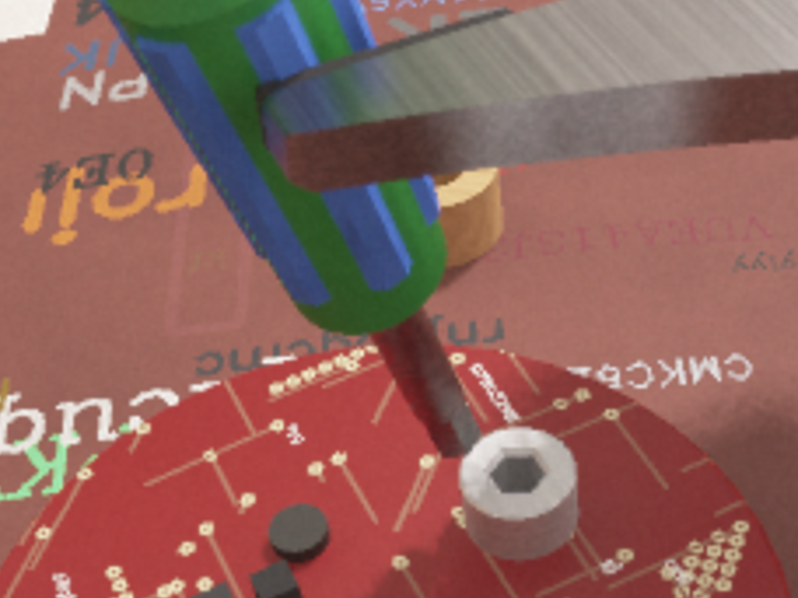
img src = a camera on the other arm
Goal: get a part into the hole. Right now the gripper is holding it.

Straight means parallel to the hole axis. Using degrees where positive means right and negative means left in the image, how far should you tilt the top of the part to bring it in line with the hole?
9°
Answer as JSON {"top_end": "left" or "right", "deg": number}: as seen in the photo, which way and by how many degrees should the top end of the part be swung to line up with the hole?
{"top_end": "right", "deg": 9}
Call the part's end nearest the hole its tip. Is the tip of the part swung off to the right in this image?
Yes.
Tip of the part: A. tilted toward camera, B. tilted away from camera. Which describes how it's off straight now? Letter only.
B
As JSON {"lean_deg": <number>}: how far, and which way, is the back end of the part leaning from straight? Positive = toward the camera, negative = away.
{"lean_deg": 15}
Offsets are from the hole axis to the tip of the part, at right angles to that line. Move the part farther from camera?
No
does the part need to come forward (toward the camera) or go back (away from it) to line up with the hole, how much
forward, 2.4 mm
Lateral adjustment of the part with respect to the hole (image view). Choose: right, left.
Right
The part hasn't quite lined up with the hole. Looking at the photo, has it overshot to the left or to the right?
It has overshot to the left.
